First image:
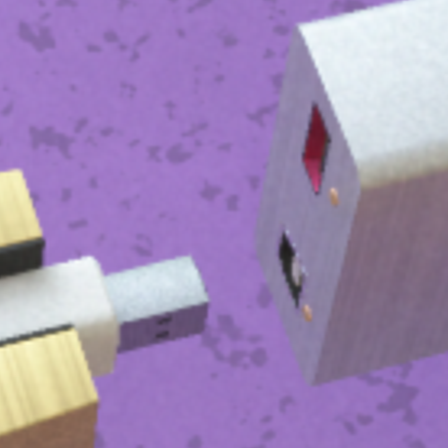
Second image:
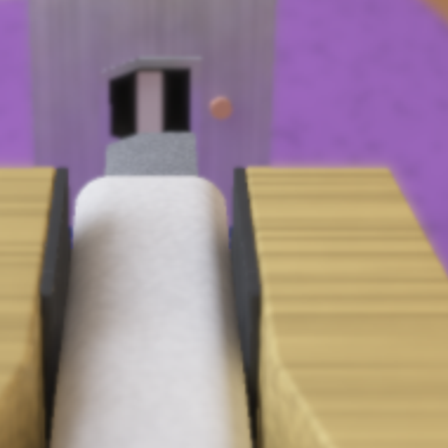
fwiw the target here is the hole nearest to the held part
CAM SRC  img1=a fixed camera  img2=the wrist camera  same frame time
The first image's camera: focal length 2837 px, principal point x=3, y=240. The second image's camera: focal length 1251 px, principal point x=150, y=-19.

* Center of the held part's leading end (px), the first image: x=198, y=291
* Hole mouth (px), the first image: x=290, y=267
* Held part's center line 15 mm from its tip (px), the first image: x=80, y=320
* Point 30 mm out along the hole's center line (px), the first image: x=55, y=325
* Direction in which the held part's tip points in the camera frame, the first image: [0.96, -0.23, 0.15]
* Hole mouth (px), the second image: x=150, y=107
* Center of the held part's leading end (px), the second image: x=150, y=173
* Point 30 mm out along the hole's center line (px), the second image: x=150, y=303
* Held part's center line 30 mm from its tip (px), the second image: x=150, y=420
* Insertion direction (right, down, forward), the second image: [0.00, -0.36, 0.93]
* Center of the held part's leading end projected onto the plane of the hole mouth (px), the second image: x=150, y=108
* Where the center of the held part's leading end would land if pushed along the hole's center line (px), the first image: x=290, y=268
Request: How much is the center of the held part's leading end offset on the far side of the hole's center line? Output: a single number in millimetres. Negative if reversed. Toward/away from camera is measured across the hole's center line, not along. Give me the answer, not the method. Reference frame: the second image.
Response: 0.1
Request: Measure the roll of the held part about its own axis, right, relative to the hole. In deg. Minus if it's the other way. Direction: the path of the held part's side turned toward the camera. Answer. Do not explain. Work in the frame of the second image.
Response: 0
